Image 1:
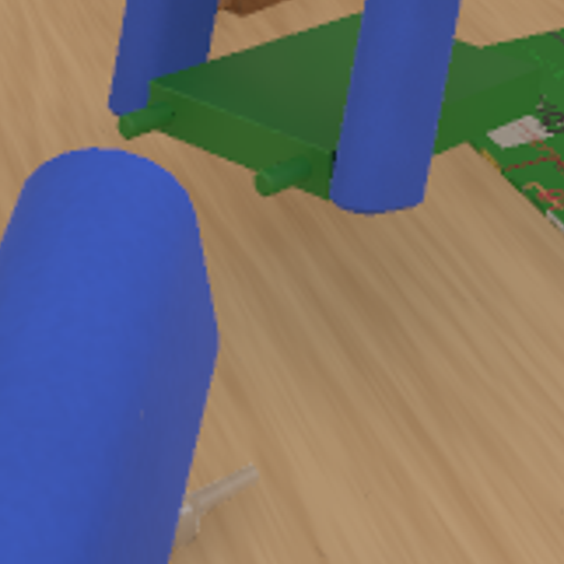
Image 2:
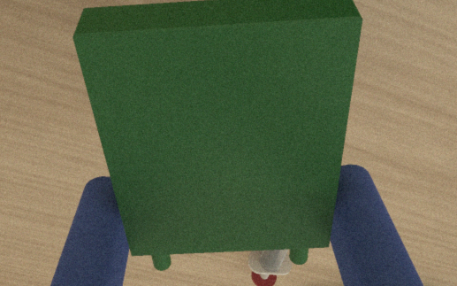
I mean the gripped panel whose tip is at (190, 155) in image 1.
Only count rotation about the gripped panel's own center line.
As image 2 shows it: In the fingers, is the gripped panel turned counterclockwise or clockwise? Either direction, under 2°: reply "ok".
ok
